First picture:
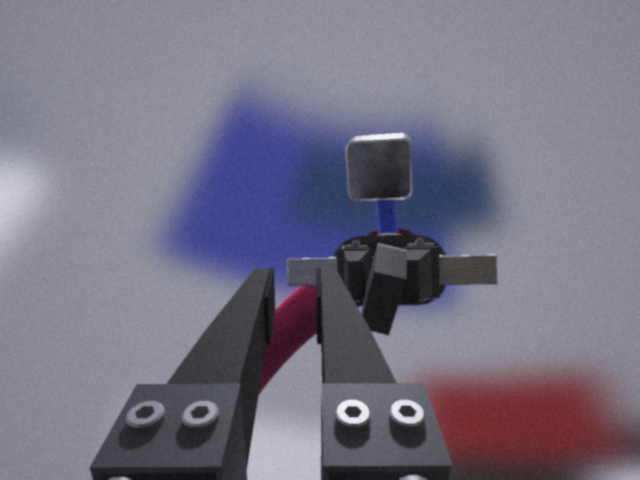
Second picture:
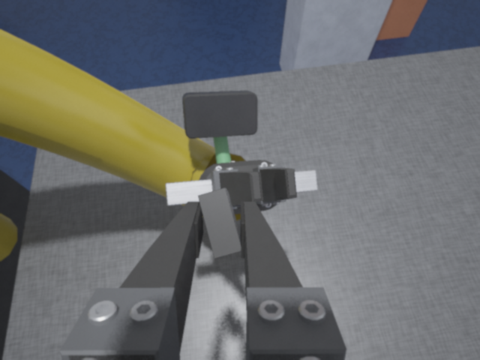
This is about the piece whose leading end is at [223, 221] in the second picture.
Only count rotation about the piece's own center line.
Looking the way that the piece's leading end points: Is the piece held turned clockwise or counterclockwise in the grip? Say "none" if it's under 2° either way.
counterclockwise
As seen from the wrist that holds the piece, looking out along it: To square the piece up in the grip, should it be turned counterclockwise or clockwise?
clockwise
